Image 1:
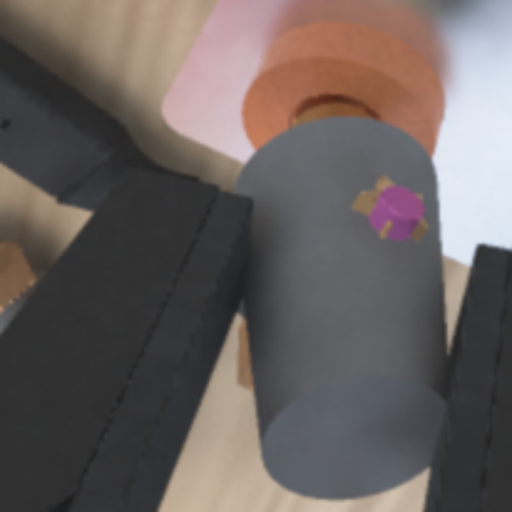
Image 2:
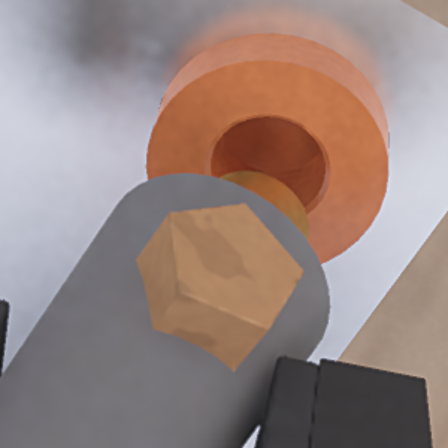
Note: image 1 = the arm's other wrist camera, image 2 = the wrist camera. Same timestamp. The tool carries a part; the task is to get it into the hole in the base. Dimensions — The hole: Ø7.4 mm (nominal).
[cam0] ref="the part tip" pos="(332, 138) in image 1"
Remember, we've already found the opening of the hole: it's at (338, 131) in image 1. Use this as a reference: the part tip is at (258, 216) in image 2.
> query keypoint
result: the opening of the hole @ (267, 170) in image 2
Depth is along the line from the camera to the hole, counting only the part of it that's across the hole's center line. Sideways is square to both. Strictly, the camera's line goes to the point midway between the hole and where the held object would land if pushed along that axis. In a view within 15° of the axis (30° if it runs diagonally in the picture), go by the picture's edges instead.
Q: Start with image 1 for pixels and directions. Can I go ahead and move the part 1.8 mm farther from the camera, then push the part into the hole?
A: No. Swing the part's tail end 16° left and 11° farther from the camera, pivoting on its tip. Then make that move, and guide it straight in.
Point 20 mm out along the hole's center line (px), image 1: (260, 352)
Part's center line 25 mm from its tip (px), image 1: (356, 417)
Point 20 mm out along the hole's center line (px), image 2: (236, 366)
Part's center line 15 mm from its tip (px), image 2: (147, 374)
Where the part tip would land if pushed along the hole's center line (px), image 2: (262, 195)
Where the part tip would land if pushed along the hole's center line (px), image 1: (341, 114)

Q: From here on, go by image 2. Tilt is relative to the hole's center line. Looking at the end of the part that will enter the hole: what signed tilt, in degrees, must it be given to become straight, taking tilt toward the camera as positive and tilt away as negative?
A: -8°

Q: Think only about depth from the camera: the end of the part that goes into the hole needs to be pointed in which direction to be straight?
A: Away from the camera

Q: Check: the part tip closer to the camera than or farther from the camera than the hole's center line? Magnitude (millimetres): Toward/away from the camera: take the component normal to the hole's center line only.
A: Farther, 1.9 mm

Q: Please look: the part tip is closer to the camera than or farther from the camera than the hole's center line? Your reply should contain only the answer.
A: Farther
